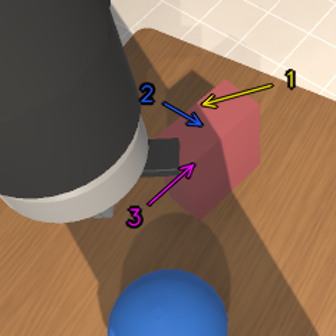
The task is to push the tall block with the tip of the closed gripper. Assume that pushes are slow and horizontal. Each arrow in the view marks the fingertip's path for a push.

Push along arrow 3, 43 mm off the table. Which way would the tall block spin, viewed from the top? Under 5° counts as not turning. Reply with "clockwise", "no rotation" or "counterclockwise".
no rotation
